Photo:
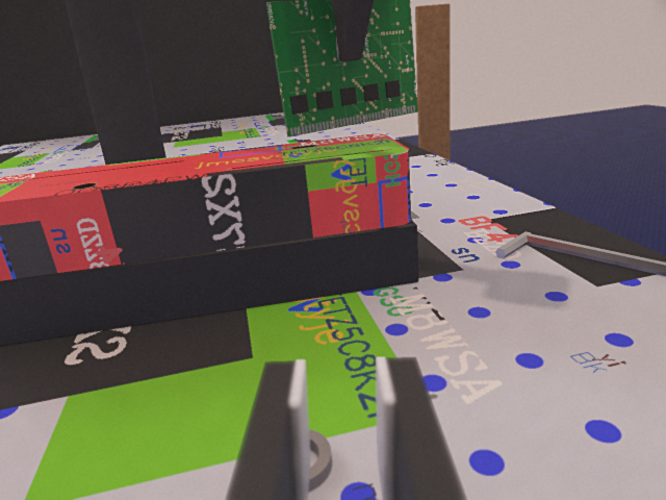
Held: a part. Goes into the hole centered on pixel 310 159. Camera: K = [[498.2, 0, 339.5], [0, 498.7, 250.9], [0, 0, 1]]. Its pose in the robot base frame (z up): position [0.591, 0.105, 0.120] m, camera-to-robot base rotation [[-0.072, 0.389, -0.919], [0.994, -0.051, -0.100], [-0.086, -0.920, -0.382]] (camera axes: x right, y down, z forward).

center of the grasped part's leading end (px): [357, 123]
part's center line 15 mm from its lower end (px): [354, 93]
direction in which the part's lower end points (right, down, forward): [0.12, 0.93, 0.33]
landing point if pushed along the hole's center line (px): [359, 146]
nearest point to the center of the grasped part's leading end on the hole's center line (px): [307, 134]
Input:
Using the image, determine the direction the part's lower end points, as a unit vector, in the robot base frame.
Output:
[0.05, 0.04, -1.00]
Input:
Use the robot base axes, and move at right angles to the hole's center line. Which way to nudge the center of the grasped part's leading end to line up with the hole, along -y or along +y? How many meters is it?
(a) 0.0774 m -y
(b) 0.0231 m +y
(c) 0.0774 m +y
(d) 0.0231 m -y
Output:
d
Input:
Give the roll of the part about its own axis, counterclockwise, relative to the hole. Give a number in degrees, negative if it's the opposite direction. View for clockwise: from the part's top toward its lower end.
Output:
23
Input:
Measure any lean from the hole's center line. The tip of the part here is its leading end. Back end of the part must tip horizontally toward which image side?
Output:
Right
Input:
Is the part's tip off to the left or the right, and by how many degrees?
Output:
The right, 2°
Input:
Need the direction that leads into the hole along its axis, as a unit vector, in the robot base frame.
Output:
[0.00, 0.00, -1.00]
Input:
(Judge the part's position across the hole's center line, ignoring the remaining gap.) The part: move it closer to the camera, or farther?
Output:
Closer
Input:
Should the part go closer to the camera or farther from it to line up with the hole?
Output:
Closer
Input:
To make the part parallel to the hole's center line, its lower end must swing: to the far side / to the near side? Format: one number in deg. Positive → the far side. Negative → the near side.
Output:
3
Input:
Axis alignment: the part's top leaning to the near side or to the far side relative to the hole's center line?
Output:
far side
